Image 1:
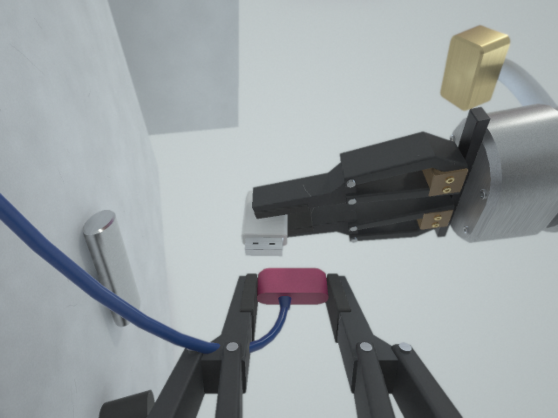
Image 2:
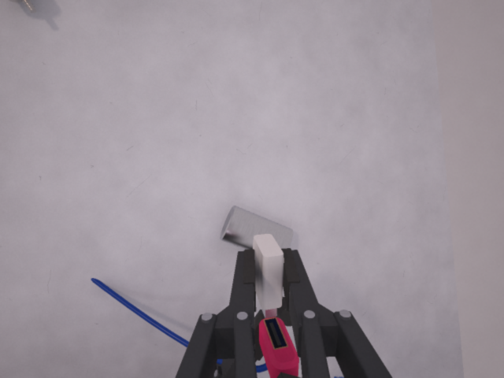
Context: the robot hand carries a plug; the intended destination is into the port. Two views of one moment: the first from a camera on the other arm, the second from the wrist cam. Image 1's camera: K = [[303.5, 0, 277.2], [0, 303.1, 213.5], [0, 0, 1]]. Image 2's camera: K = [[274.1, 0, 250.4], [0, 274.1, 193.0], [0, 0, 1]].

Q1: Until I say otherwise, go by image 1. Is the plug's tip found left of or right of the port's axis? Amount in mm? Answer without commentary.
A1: 12 mm left

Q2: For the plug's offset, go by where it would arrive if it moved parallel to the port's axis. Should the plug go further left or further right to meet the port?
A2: right

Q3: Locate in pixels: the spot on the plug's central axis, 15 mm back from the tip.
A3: (264, 232)

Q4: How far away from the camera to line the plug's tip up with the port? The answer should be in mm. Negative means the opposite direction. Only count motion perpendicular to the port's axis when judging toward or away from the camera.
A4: +3

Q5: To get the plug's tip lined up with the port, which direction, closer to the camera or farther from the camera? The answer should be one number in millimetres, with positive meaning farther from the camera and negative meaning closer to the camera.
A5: +3

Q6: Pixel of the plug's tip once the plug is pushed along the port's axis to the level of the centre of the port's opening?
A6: (263, 270)

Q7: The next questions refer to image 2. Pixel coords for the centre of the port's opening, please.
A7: (275, 332)

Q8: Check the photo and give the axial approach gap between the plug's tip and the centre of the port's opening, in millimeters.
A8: 12

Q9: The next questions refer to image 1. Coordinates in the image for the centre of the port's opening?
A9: (284, 272)

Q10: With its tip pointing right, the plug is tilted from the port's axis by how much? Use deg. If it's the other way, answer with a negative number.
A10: -1

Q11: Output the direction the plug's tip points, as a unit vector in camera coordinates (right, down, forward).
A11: [-0.02, 0.78, -0.63]

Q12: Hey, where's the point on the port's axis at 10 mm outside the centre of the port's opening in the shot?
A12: (284, 257)

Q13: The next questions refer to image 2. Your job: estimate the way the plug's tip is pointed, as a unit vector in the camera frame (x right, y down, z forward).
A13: [-0.01, 0.94, 0.34]

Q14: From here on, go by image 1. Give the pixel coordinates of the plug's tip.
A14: (263, 252)

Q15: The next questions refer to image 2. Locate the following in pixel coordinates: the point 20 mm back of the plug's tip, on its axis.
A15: (266, 279)

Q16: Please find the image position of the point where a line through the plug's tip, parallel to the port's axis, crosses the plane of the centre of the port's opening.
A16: (265, 318)

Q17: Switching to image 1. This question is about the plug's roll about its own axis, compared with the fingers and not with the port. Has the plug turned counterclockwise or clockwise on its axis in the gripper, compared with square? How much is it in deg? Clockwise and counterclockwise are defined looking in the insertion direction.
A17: 13° counterclockwise

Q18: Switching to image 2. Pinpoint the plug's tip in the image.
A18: (265, 305)

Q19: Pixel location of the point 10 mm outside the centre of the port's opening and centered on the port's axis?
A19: (275, 319)

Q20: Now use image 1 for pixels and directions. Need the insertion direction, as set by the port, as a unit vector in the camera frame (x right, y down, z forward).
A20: [0.00, 0.79, -0.62]

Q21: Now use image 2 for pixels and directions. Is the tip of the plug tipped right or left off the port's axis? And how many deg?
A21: 1° left

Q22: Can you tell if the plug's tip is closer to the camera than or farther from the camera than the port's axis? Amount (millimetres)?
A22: 11 mm farther

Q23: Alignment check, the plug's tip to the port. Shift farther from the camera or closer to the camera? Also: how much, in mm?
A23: 11 mm closer
